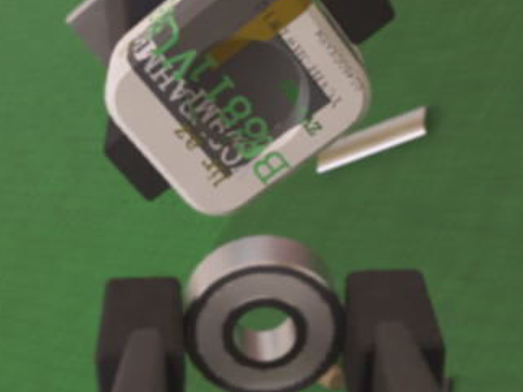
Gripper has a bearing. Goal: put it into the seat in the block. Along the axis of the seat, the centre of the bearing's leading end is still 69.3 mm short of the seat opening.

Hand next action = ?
It's lined up and straight, so guide it straight in.
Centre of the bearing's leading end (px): (262, 306)
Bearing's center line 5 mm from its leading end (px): (264, 327)
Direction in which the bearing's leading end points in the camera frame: [0.00, -0.57, 0.82]
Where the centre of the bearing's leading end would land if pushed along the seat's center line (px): (245, 98)
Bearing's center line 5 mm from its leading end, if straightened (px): (263, 328)
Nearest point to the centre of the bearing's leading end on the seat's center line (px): (262, 306)
